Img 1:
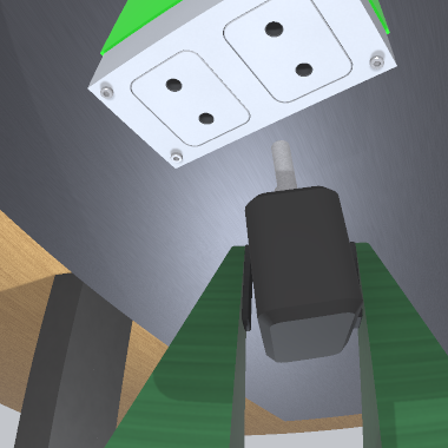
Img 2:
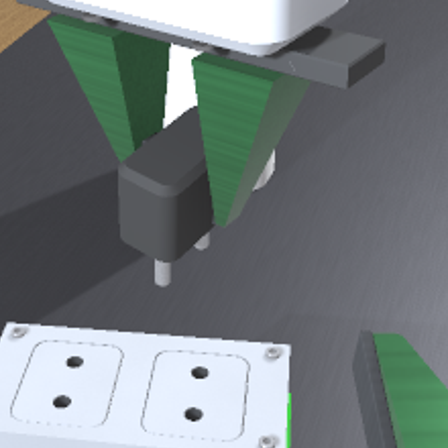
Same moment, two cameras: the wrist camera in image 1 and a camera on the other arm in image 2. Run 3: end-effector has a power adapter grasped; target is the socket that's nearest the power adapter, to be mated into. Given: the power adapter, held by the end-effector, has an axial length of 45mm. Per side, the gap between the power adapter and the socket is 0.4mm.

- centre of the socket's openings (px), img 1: [289, 50]
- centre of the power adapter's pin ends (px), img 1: [281, 167]
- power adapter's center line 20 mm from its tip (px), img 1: [292, 237]
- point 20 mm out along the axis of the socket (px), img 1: [290, 87]
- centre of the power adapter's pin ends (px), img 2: [182, 263]
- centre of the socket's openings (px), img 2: [196, 393]
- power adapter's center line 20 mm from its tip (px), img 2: [183, 213]
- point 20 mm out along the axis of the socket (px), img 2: [195, 344]
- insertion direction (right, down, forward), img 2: [0.06, 0.88, 0.48]
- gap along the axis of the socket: 50 mm
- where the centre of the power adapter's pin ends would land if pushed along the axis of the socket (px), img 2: [185, 392]
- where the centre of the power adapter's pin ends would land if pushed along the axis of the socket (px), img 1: [280, 55]
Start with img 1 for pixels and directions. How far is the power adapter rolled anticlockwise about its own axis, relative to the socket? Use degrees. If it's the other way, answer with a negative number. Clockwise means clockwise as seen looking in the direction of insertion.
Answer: -30
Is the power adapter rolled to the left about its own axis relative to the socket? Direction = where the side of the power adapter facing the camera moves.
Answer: no
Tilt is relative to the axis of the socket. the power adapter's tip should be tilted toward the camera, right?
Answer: no
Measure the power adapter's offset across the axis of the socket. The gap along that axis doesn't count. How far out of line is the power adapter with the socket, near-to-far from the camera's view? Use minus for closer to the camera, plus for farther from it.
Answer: +2 mm
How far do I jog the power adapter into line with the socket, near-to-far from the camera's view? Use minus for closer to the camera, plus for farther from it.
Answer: -2 mm
